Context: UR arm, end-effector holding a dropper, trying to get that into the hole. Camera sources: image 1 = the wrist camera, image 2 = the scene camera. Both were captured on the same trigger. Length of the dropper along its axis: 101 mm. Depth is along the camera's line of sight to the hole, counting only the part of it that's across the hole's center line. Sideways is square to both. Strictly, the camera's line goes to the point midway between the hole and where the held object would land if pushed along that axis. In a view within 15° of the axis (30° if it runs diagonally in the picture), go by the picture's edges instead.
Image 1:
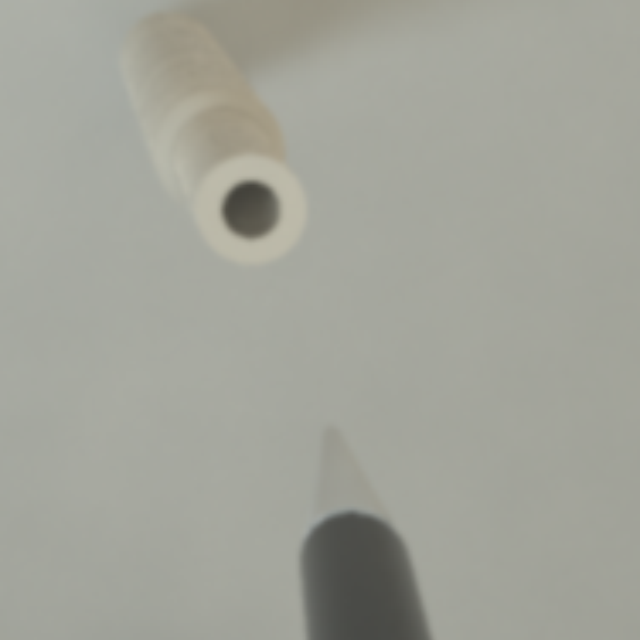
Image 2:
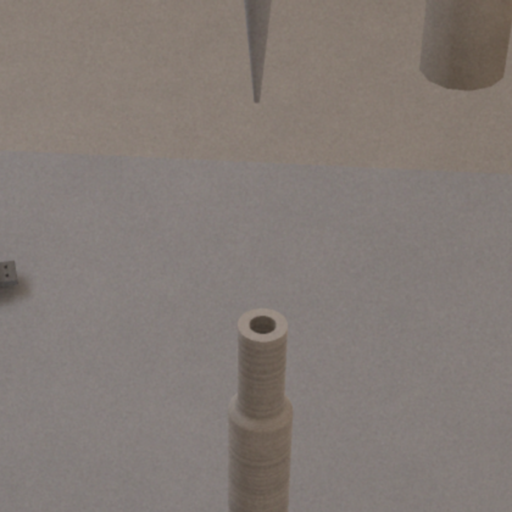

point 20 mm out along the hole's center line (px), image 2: x=264, y=270
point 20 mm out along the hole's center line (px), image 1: x=274, y=251
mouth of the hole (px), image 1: x=251, y=209
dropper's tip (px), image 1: x=331, y=434
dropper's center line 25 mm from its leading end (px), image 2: x=257, y=5
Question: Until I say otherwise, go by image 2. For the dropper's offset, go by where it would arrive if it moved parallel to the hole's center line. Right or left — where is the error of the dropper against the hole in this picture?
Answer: Left
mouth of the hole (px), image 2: x=262, y=324
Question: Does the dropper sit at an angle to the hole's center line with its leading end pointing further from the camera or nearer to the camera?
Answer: nearer
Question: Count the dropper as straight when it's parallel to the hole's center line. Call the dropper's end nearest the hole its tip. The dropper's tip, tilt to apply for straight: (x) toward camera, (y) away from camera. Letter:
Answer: y
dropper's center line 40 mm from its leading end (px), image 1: x=365, y=622
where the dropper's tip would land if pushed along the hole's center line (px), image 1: x=227, y=220
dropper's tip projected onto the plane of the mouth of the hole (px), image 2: x=252, y=320
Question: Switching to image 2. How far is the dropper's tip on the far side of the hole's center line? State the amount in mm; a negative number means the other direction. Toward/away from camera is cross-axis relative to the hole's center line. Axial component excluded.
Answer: 1.7
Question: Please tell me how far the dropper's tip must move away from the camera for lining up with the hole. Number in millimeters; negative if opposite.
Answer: -1.7
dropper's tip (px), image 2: x=256, y=102
